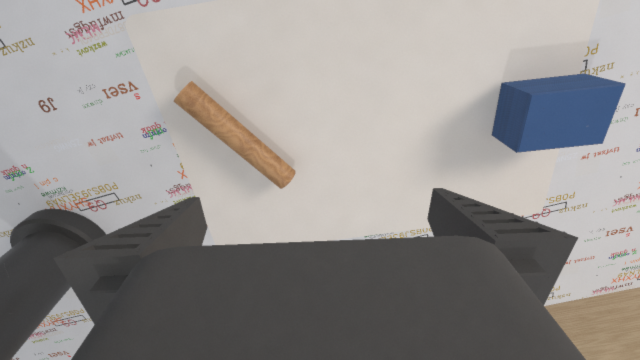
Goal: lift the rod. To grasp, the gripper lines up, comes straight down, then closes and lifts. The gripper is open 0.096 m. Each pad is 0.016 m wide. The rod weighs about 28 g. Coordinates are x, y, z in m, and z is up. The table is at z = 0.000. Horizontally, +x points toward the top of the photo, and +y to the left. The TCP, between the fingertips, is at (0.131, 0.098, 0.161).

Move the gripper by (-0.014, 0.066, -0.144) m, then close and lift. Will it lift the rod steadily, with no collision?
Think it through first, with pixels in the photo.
Open fingertips: (180, 128) and (293, 124)
Their height above the table: 0.016 m
Way in: clear.
The fingers overlap it by 0.006 m from their tips.
They meet a corner or a slope.
That's too steep for friction to hold.
Answer: No.

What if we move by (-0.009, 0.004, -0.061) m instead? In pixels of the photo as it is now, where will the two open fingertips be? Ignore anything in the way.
(231, 166) and (387, 160)

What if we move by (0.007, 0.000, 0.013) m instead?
(189, 217) and (445, 207)

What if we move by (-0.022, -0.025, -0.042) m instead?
(276, 199) and (440, 193)

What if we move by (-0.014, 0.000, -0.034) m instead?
(227, 196) and (404, 189)

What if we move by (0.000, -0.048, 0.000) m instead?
(318, 210) and (541, 202)

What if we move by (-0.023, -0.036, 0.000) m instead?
(290, 251) and (496, 243)

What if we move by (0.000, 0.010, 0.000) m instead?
(180, 213) and (407, 204)
